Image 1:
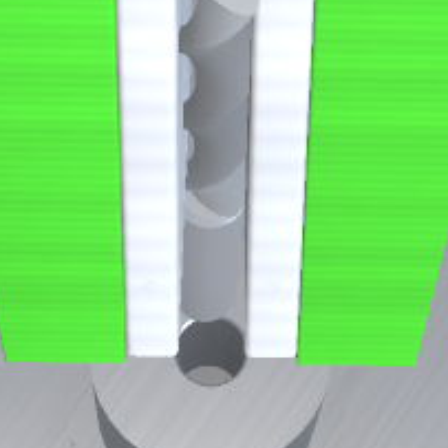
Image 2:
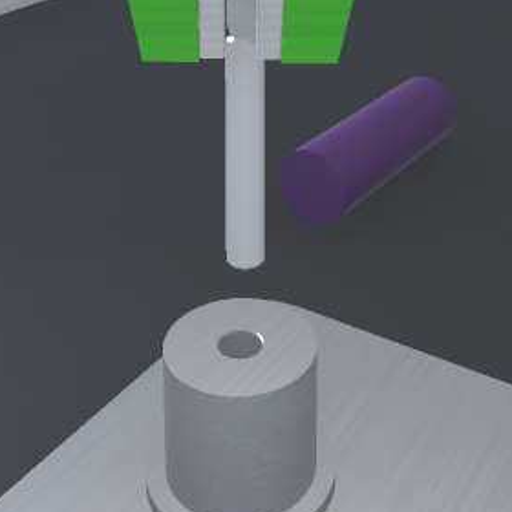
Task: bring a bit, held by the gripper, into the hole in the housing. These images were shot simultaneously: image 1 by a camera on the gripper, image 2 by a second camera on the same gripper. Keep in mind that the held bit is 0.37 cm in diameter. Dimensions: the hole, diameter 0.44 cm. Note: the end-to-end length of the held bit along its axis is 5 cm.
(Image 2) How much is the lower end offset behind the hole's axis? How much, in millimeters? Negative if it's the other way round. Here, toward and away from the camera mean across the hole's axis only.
-1.0

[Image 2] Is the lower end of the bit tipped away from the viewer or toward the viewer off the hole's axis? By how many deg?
4 degrees toward

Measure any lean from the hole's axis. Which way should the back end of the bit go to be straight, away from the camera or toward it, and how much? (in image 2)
Toward the camera, 4 degrees.

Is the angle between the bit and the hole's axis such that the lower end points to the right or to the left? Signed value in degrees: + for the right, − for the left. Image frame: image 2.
0

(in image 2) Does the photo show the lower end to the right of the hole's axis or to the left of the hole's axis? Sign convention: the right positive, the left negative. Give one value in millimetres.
0.6
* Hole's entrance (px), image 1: [211, 350]
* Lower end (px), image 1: [204, 292]
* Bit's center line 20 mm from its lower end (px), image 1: [209, 203]
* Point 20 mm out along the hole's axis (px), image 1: [218, 254]
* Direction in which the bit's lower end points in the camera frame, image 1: [-0.06, 0.34, 0.94]
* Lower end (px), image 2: [245, 261]
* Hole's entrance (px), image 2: [240, 343]
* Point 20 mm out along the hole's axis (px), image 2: [238, 157]
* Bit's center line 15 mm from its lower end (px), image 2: [244, 113]
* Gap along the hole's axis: 9.5 mm
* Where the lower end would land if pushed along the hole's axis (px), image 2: [245, 349]
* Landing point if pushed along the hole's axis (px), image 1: [202, 335]

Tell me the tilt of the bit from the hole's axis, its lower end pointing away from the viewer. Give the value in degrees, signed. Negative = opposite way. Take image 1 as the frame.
4

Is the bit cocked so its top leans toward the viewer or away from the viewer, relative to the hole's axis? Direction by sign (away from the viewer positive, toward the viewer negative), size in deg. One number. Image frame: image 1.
-4
